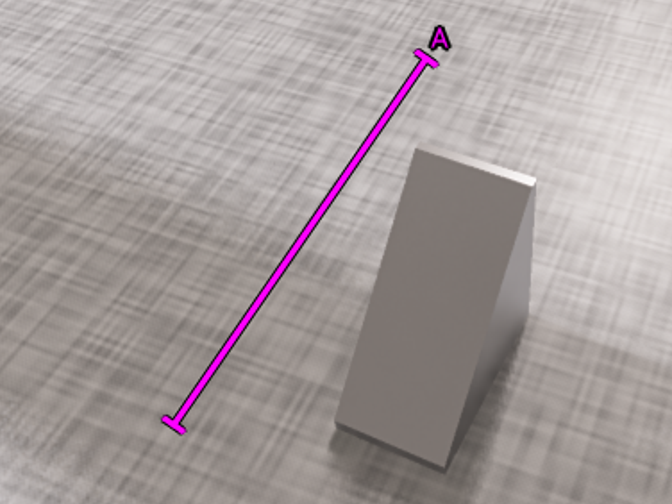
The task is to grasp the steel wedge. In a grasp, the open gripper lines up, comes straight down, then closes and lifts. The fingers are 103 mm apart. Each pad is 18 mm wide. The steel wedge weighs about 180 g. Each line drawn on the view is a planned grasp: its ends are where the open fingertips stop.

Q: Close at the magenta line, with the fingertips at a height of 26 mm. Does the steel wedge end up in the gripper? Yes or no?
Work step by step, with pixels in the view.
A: Open fingertips: [173, 424] and [426, 58]
Way in: clear.
Between the pads: nothing. They close 8 mm to the side of it.
Answer: No
